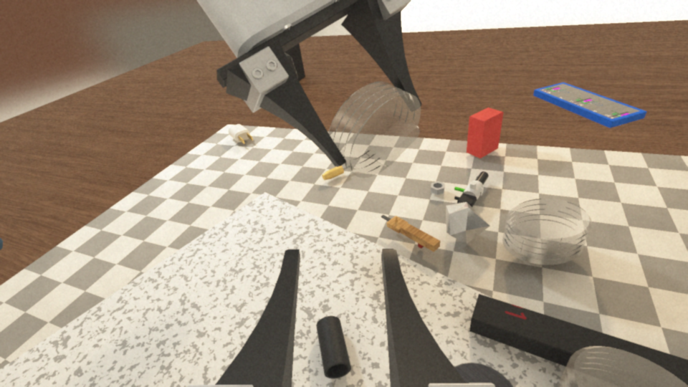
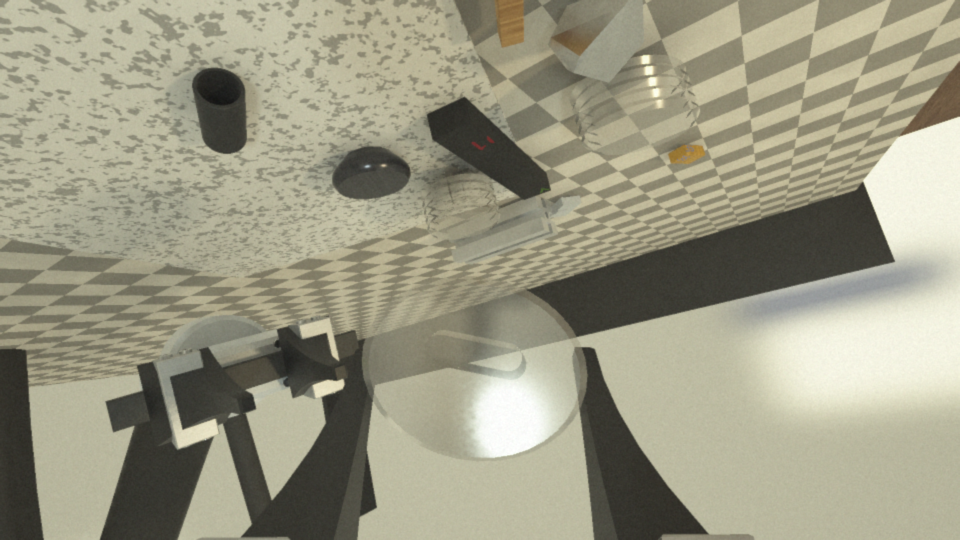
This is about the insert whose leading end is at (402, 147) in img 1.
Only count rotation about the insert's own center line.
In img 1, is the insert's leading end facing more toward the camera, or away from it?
toward

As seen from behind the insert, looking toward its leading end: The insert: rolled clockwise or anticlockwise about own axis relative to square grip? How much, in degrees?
12° clockwise

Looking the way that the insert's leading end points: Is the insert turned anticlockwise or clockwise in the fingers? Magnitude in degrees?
12° clockwise
